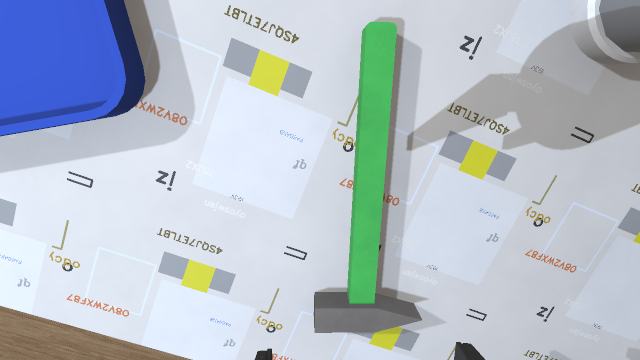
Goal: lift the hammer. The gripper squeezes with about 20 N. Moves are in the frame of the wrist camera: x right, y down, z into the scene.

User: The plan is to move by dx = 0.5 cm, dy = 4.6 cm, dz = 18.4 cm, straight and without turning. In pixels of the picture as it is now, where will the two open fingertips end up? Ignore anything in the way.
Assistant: [306, 300] and [378, 298]

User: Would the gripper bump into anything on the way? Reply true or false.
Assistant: true

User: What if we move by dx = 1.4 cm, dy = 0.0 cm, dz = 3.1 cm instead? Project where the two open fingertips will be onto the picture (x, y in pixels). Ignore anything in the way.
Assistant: [312, 323] and [456, 319]

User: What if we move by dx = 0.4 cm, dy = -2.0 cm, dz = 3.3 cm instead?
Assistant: [292, 277] and [435, 274]

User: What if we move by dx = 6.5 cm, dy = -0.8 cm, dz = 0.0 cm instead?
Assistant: [454, 338] and [631, 332]
